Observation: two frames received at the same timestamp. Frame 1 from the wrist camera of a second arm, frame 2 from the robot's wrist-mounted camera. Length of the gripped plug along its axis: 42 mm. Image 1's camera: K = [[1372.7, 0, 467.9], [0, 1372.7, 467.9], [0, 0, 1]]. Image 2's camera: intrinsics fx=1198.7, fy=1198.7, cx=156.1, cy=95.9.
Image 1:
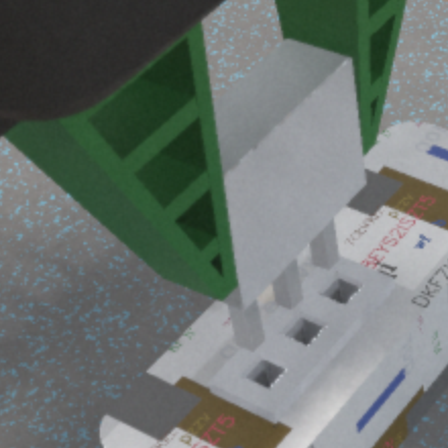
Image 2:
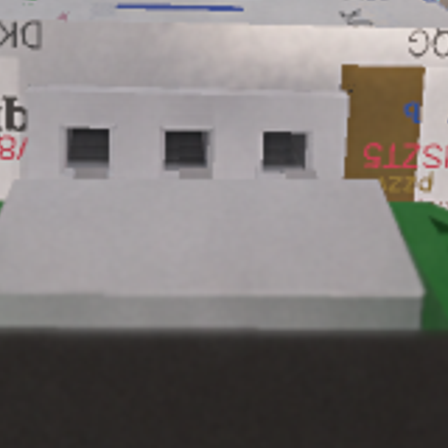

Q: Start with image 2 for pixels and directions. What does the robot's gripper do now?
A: Swing the gripped plug's rear end 2° right, pivoting on its tip. Move the gripped plug 0.6 mm left and 1.4 mm toward the camera. Then push it straight in.
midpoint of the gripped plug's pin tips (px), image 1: (289, 301)
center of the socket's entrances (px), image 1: (303, 328)
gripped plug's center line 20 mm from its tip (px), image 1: (273, 214)
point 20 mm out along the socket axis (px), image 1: (288, 249)
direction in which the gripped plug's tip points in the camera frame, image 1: [0.04, 0.64, 0.77]
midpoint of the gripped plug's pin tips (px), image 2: (195, 183)
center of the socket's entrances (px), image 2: (186, 152)
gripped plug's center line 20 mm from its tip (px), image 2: (195, 254)
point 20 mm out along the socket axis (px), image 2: (192, 211)
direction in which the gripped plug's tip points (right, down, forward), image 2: [0.03, -0.29, 0.96]
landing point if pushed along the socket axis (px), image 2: (192, 163)
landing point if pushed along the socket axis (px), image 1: (295, 328)
